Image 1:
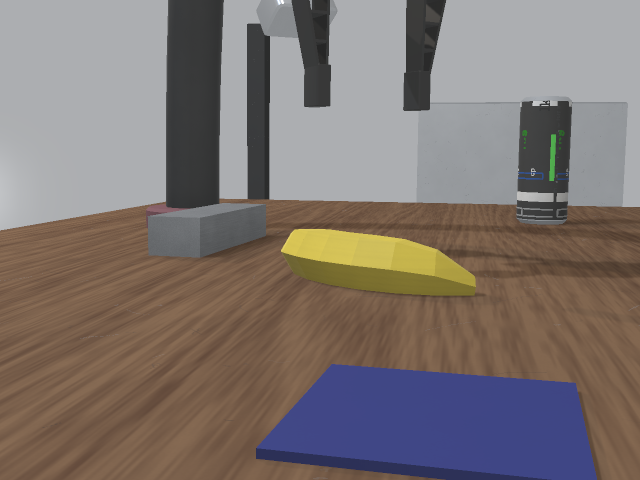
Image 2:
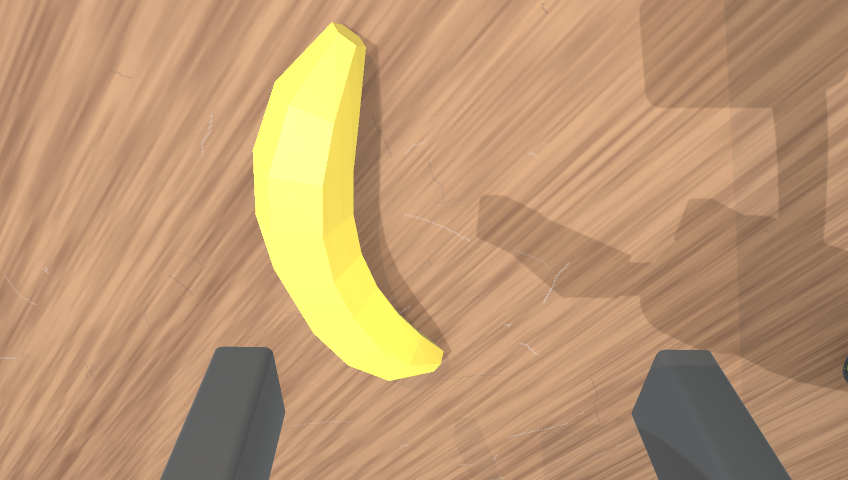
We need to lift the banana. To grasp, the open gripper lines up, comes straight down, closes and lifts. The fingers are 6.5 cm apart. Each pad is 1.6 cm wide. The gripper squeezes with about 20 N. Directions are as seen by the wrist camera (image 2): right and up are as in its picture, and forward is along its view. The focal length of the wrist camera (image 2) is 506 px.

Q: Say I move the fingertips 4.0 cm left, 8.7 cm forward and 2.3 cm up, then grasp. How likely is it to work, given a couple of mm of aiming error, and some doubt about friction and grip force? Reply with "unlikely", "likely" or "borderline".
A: borderline

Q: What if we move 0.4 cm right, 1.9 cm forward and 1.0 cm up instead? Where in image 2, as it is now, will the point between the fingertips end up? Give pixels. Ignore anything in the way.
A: (475, 313)

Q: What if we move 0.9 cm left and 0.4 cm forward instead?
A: (414, 376)

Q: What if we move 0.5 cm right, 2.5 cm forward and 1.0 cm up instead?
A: (477, 308)
